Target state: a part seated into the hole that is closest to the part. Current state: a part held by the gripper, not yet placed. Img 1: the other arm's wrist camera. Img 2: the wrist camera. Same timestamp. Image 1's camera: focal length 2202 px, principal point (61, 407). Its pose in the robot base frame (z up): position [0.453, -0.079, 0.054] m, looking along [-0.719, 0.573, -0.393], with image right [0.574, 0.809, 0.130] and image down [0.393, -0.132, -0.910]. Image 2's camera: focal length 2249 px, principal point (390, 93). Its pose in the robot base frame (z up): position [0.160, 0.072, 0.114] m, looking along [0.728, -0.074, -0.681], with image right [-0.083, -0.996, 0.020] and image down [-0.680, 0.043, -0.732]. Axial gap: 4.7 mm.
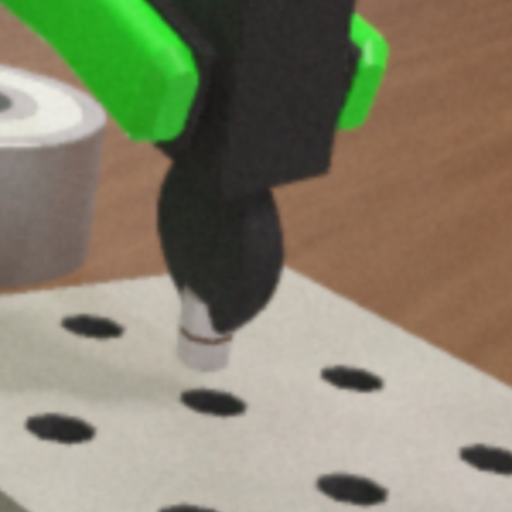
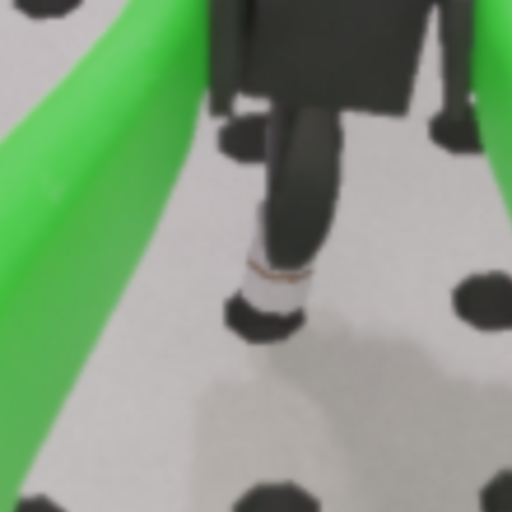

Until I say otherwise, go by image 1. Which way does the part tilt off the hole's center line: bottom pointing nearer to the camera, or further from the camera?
Further
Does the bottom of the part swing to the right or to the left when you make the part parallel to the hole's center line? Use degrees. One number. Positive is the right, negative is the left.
-2
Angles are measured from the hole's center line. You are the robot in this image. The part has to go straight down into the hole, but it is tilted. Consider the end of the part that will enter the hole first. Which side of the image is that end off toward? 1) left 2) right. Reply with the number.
2
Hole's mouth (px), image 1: (213, 402)
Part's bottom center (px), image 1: (203, 356)
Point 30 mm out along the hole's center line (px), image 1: (259, 133)
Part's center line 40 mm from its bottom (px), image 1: (246, 14)
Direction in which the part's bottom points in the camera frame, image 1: [-0.06, 0.81, 0.59]
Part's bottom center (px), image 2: (274, 292)
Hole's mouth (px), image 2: (264, 312)
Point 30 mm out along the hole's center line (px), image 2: (257, 61)
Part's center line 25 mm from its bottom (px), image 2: (322, 53)
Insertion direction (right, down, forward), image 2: [-0.02, 0.73, 0.68]
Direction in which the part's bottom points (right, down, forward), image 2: [-0.18, 0.82, 0.55]
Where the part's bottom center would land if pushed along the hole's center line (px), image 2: (275, 327)
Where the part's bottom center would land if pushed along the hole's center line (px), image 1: (196, 396)
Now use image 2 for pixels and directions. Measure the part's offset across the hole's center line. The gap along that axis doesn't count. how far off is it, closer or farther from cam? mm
closer, 1.8 mm
